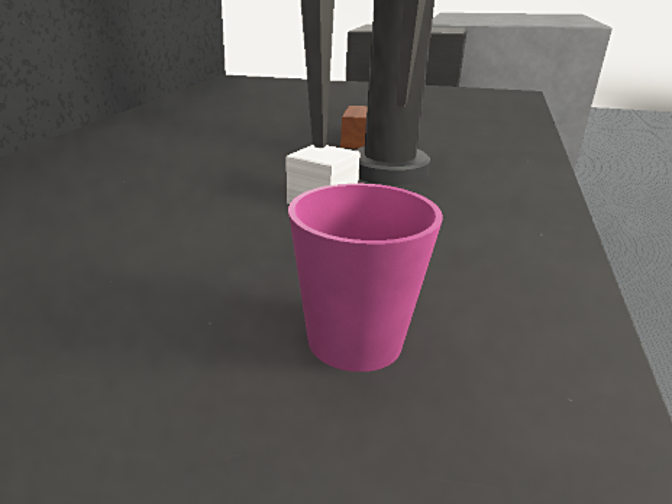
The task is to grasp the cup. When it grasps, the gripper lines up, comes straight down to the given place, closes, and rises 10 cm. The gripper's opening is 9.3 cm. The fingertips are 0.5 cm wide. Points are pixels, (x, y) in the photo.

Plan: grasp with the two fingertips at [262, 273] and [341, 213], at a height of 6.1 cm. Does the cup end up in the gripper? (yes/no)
no
